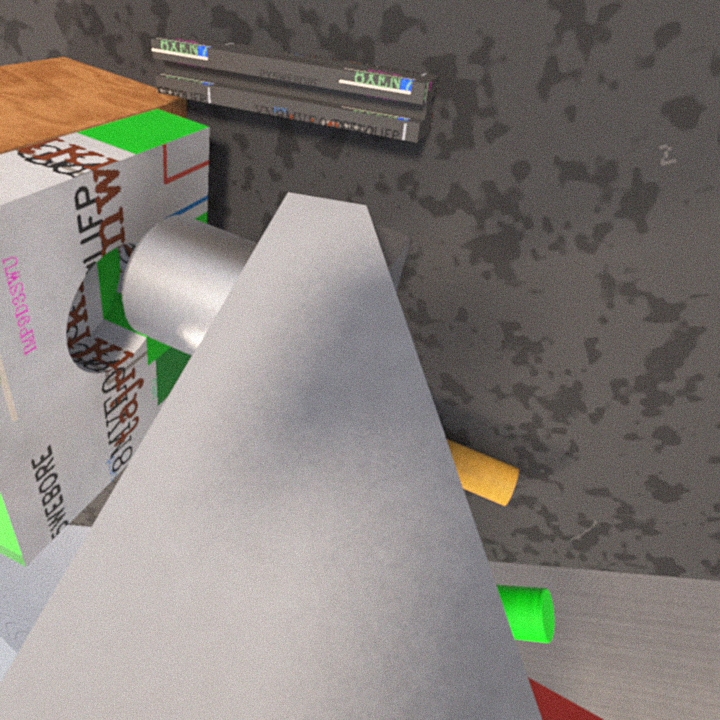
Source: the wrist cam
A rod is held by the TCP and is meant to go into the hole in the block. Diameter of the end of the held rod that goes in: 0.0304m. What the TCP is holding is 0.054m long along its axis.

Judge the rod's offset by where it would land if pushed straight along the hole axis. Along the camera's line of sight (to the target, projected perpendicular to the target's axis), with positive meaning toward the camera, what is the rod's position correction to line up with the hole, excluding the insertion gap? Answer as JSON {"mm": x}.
{"mm": -5.5}
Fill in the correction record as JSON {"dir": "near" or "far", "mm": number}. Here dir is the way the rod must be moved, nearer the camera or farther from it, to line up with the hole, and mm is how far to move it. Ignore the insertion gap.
{"dir": "far", "mm": 5.5}
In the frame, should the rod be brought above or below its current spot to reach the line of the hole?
Below
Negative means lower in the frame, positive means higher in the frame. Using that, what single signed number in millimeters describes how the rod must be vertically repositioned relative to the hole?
-12.1 mm
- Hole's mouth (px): (120, 309)
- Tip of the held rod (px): (159, 273)
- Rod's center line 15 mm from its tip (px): (213, 294)
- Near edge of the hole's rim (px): (75, 294)
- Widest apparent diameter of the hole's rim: 141 px
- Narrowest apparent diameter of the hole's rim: 83 px
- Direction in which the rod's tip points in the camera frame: [-0.91, -0.37, 0.17]
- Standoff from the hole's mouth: 9.3 mm
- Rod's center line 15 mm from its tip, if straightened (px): (213, 294)
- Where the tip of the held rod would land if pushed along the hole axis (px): (127, 259)
